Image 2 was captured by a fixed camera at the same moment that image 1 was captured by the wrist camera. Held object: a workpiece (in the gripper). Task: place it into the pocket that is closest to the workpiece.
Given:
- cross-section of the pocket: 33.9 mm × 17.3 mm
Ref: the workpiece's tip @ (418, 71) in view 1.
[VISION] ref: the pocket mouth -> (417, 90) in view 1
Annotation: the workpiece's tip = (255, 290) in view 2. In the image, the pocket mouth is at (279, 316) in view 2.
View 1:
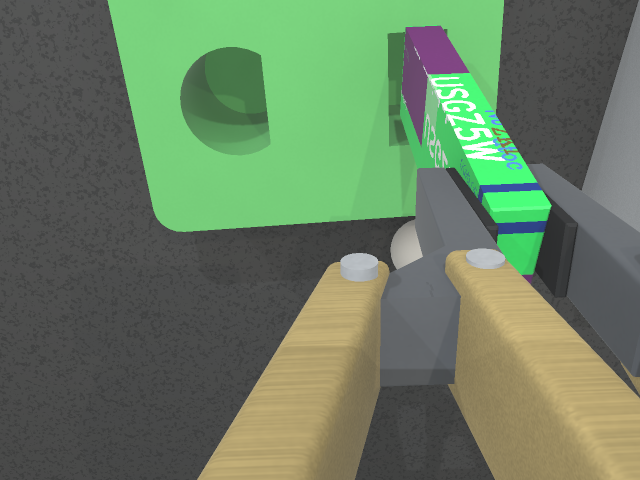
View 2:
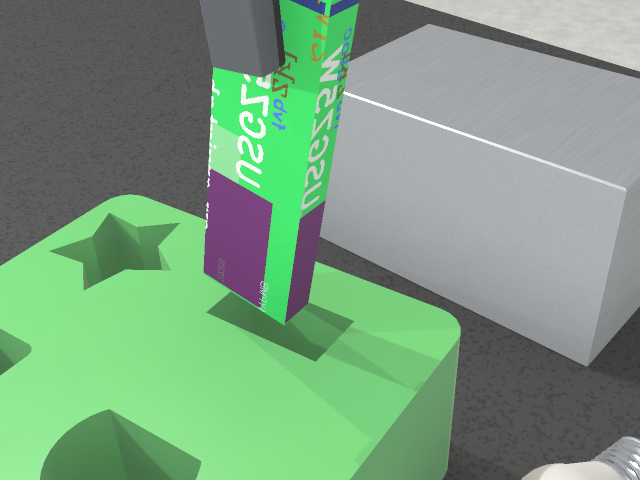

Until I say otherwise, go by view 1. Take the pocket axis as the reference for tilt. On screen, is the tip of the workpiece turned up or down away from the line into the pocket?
up
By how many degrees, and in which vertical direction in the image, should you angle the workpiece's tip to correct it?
10° down
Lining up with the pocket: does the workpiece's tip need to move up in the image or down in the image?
down
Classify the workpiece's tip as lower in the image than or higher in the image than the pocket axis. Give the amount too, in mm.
7 mm higher
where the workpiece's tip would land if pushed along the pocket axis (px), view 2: (256, 308)
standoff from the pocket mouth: 6 mm
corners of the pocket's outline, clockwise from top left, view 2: (205, 312), (247, 277), (354, 321), (315, 361)
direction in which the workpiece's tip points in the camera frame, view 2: [-0.13, 0.75, 0.64]
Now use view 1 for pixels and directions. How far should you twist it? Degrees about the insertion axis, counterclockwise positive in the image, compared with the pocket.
+2
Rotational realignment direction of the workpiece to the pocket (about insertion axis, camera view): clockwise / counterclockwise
counterclockwise
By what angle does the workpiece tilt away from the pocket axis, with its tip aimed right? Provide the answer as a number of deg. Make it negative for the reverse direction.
-1
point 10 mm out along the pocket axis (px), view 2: (277, 285)
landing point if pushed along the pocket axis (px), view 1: (415, 67)
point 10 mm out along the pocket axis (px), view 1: (422, 98)
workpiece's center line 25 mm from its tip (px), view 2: (263, 213)
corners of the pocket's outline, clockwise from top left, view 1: (387, 33), (447, 28), (444, 142), (389, 146)
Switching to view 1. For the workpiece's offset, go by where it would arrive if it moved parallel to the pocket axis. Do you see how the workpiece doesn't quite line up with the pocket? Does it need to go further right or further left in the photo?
It needs to go further right.
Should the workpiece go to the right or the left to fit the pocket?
It should go to the right.
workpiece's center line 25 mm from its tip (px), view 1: (436, 110)
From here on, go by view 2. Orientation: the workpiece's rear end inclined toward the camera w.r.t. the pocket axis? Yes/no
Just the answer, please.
yes
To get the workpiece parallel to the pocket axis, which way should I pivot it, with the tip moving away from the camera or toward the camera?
toward
